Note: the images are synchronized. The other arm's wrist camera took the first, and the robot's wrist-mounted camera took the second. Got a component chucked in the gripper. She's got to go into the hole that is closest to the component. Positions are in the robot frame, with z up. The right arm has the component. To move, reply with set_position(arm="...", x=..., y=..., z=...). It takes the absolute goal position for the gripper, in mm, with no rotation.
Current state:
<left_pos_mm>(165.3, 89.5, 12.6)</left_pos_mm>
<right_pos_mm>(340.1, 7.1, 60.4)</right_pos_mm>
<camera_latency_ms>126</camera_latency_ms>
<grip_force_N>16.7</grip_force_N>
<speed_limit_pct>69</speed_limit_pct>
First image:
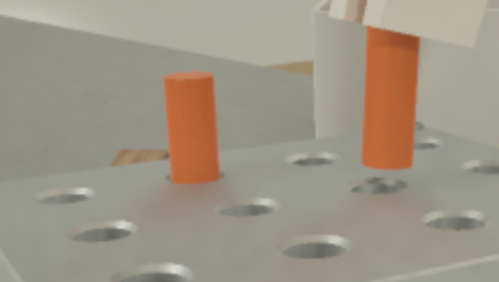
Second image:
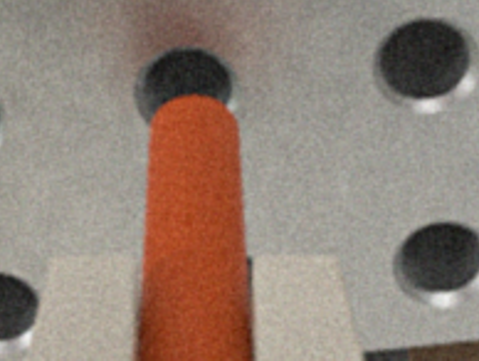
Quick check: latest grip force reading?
16.7 N
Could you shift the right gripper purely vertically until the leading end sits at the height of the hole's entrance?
set_position(arm="right", x=340.1, y=7.1, z=55.8)
